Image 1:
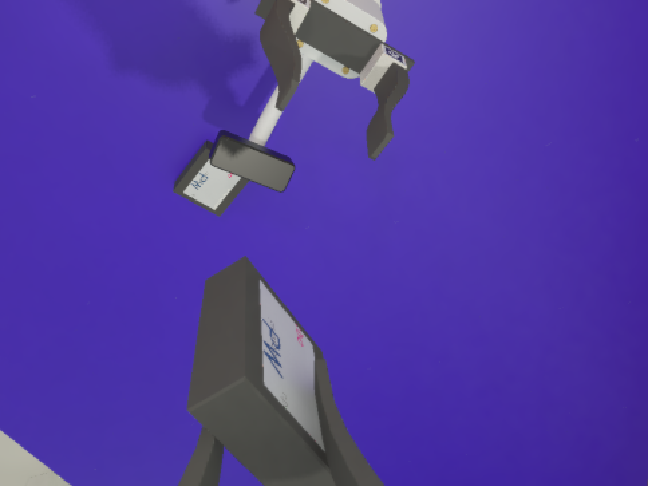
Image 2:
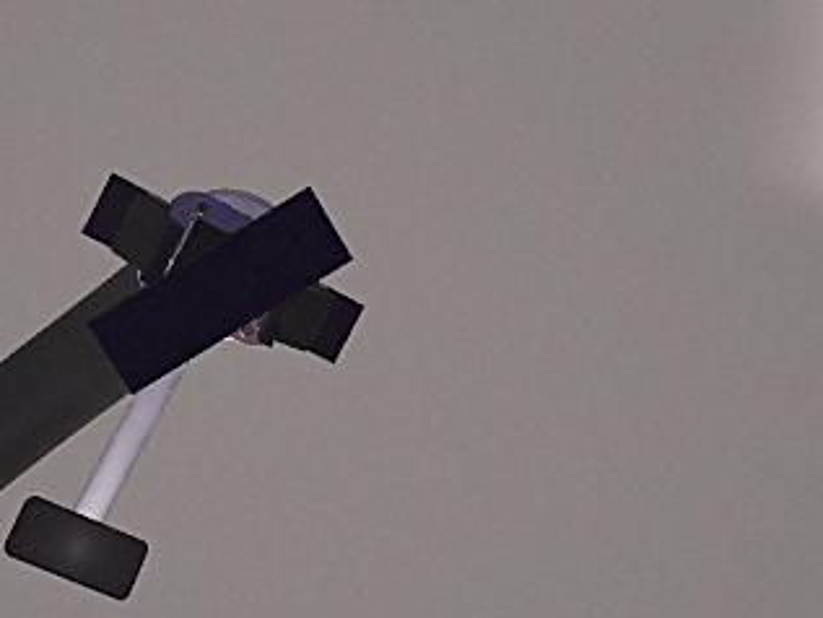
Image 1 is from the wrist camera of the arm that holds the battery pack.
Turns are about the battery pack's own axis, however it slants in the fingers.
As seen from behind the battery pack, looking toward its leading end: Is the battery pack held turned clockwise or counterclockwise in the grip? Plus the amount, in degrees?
31° counterclockwise
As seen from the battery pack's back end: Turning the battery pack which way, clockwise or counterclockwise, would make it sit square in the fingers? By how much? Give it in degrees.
31° clockwise
